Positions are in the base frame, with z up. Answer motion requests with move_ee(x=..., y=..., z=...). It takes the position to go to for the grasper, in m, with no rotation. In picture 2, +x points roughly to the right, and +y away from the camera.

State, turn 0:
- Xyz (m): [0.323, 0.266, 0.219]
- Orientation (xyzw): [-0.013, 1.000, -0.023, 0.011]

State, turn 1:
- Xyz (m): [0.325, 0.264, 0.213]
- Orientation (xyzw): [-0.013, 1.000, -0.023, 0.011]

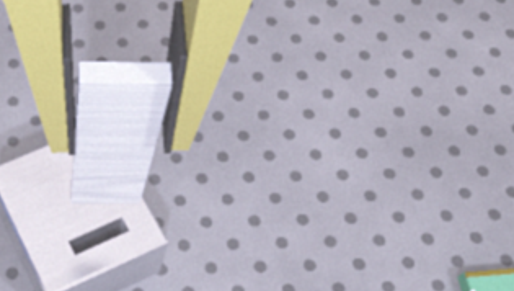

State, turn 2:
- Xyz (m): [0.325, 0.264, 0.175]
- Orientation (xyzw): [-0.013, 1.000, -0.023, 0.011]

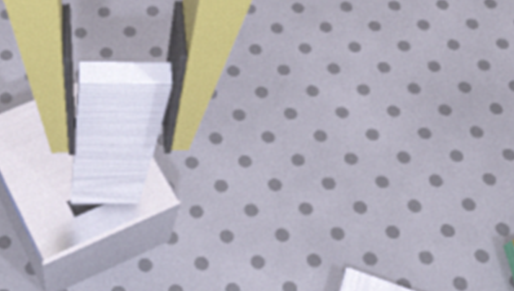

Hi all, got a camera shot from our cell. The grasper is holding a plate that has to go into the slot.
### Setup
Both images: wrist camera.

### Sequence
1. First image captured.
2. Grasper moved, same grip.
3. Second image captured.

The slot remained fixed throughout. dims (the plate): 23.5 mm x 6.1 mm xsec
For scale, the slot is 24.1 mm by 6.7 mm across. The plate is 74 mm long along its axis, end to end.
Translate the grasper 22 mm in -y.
move_ee(x=0.325, y=0.242, z=0.175)
